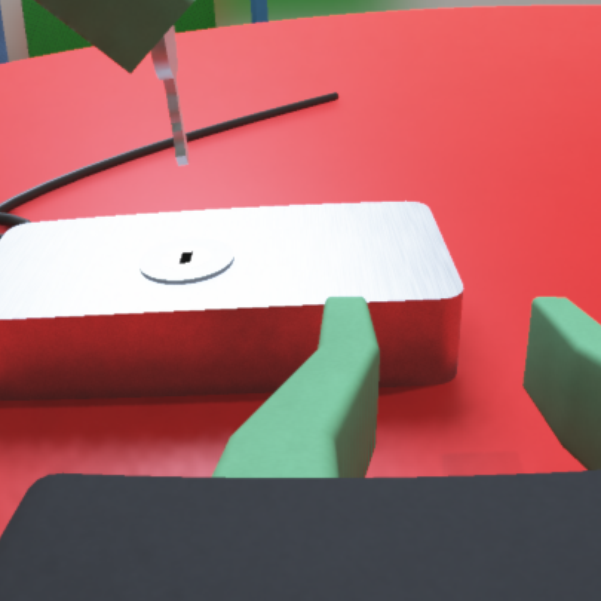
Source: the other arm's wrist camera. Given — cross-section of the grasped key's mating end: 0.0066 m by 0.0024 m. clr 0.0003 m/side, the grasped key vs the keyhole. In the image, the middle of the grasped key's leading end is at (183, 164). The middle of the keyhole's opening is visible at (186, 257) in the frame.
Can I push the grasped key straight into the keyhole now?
No. Swing the grasped key's top 3 deg right, pivoting on its tip. Roll it 3 deg clockwise, as seen from its top. Shift the grasped key 2.1 mm left and 0.6 mm to the far side. Then slide it straight in.
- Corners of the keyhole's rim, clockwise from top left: (181, 251), (193, 251), (190, 263), (178, 264)
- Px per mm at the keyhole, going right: 4.0
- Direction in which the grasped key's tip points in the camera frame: [0.10, 0.85, 0.52]
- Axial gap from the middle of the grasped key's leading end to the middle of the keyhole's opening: 24.9 mm
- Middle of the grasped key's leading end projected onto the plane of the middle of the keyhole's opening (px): (194, 257)
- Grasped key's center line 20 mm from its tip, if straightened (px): (175, 82)
